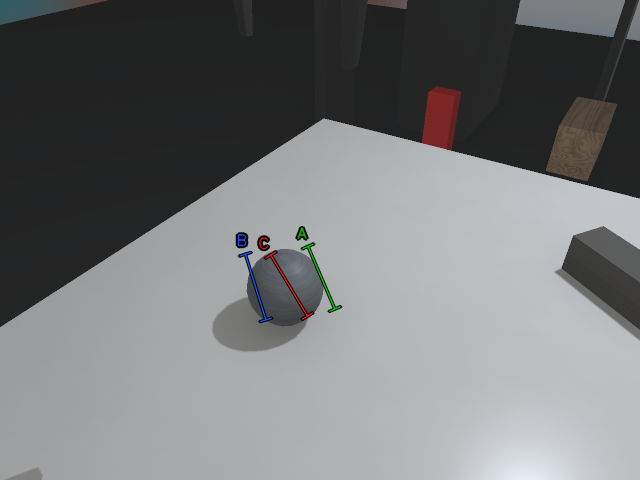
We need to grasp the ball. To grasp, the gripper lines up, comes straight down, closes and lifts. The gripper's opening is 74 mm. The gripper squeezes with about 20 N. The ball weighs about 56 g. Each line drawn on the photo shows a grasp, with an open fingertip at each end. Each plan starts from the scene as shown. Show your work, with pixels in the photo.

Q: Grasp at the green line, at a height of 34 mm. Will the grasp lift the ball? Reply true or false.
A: Open fingertips: (307, 246) and (334, 309)
Way in: clear.
The fingers overlap it by 8 mm from their tips.
They only catch its edge, so the first finger pushes it aside.
Answer: false

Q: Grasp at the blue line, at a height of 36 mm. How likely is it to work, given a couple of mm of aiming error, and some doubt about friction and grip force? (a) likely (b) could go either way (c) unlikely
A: Open fingertips: (245, 254) and (265, 319)
Way in: clear.
The fingers overlap it by 12 mm from their tips.
They meet a corner or a slope.
That's too steep for friction to hold.
Answer: c
